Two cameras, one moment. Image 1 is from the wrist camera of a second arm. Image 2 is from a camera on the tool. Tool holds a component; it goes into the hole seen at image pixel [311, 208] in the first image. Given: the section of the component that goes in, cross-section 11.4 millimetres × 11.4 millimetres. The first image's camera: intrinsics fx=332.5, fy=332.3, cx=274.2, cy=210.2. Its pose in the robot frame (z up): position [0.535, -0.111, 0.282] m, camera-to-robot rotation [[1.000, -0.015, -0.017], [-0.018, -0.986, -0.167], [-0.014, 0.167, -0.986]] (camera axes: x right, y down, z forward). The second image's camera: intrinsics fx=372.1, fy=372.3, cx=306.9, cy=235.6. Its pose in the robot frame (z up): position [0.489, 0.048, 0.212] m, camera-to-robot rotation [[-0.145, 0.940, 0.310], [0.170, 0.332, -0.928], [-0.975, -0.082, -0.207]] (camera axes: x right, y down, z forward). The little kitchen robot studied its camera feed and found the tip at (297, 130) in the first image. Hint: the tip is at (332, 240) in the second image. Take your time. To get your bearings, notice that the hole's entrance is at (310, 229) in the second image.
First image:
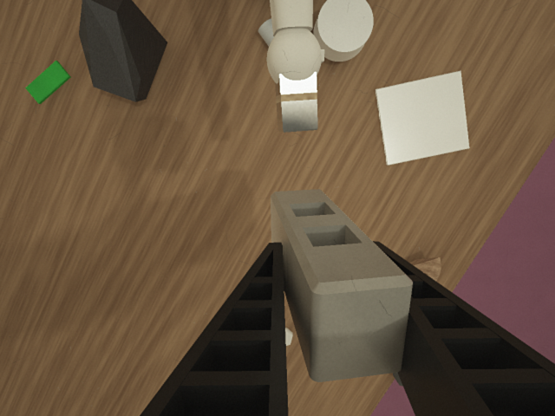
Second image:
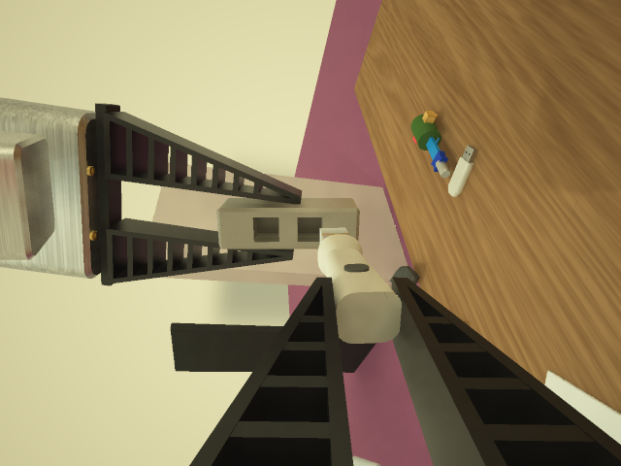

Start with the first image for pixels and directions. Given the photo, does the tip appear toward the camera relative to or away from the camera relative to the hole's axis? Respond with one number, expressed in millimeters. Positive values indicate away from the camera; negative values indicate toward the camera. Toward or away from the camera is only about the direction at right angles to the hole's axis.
+9

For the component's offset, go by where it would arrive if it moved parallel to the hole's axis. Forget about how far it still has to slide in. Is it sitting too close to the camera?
No

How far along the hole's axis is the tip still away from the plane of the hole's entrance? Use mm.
25 mm

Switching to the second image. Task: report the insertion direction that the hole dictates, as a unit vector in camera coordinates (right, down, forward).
[-0.01, -0.31, 0.95]

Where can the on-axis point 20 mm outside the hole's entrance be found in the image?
(310, 242)

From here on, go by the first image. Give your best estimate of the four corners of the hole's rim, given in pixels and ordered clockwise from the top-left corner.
(288, 204), (324, 201), (336, 214), (296, 216)

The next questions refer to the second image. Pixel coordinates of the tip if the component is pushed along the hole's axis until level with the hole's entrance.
(328, 224)

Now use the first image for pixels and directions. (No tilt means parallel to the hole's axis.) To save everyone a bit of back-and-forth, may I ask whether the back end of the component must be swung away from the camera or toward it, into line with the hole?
Toward

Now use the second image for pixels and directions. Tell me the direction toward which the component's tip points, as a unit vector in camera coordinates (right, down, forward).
[-0.07, -0.28, 0.96]

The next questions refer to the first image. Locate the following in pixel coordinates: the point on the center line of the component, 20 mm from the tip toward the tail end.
(294, 66)

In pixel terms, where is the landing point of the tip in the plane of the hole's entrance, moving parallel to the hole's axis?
(297, 201)

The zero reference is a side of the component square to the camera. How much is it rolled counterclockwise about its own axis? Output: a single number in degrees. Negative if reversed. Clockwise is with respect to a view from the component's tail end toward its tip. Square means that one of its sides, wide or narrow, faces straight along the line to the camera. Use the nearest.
+11

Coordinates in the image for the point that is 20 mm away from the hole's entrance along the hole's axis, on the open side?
(312, 149)

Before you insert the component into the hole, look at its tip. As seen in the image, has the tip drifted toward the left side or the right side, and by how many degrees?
The right side, 3 degrees

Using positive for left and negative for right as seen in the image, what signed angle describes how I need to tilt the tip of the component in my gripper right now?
3°

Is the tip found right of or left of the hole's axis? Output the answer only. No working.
Left

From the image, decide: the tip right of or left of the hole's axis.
Left

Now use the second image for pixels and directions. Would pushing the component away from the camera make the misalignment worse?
No

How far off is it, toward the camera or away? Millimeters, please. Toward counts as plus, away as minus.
+2 mm
